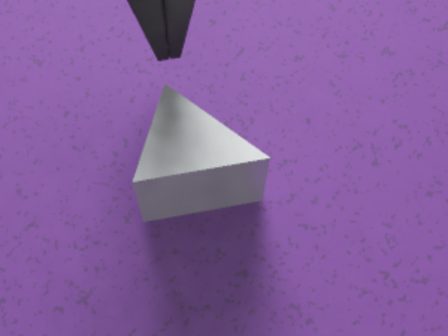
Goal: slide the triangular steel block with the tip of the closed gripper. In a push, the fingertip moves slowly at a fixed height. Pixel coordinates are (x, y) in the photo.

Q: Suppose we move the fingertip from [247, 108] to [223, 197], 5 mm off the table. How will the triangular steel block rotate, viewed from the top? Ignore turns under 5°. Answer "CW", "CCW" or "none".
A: CW
